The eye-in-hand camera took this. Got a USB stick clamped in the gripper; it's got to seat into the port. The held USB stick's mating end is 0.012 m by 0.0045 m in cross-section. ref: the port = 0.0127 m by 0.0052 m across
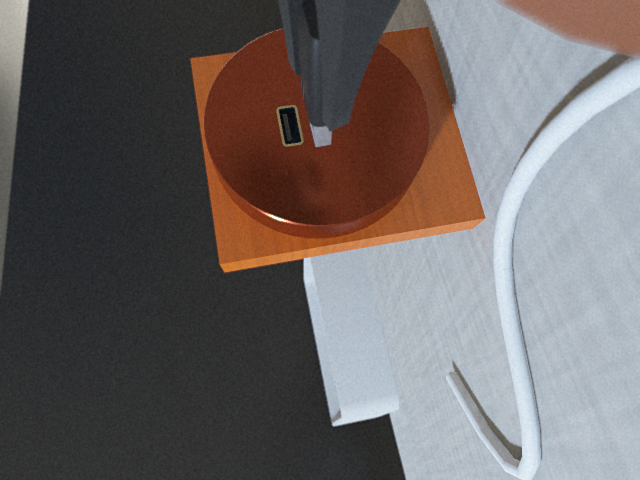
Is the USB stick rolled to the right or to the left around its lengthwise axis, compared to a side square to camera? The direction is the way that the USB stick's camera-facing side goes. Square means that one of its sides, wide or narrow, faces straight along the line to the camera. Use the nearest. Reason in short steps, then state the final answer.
Across its tip, its midline runs from [311, 128] to [326, 125]
Square to the camera, that would run from [310, 127] to [327, 127]
So it's rolled about 12° to the right
Answer: right
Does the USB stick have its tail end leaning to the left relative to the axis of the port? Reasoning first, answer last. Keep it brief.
Tip at [319, 127]
30 mm back along its center line: [319, 56]
If it were straight, that would be at [325, 60]
The difference has a component of 6.6 px to the left
At about 4.51 px/mm, that's 6.6 / 4.51 = 1.5 mm
Its tail end leans asin(1.5 / 30) = 3° that way, so its tip points to the right
Answer: yes
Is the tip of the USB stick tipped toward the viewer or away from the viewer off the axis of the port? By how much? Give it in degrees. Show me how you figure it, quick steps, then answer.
If it were straight, the USB stick would be seen about 29° from end-on
It's seen about 31° from end-on
Its tail end leans 31 - 29 = 2° away from the viewer, so its tip points toward the viewer
Answer: toward, 2°
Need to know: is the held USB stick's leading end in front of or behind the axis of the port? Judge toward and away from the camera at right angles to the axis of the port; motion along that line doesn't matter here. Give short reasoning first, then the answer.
Tip at [319, 127], port at [289, 125]
Gap along the axis ≈ 17.1 mm
Pushed straight in, it lands at [316, 154]
Its miss has a component of 27.7 px toward the viewer
Scale that way ≈ 2.88 px/mm
Offset = 27.7 / 2.88 = 9.6 mm
Answer: in front
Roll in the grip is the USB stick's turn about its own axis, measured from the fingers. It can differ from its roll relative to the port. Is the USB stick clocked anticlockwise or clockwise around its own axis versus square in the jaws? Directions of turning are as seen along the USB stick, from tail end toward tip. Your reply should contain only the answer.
clockwise
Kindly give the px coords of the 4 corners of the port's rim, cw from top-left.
[278, 109], [294, 106], [301, 142], [285, 144]
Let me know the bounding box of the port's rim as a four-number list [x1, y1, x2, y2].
[278, 106, 301, 144]
